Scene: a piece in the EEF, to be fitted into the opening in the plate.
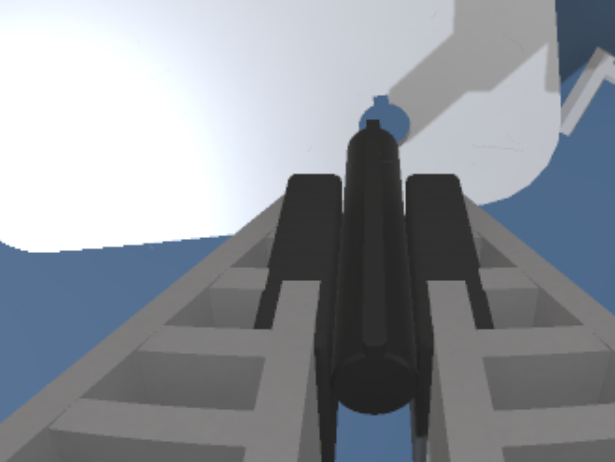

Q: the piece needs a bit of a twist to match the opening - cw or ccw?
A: ccw

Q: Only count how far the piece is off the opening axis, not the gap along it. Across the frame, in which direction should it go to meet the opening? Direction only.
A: right

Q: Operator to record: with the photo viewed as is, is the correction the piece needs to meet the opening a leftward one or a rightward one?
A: Rightward

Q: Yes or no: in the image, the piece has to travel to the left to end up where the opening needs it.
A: No

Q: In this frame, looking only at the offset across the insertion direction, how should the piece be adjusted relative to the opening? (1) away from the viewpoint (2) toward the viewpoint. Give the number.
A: 2
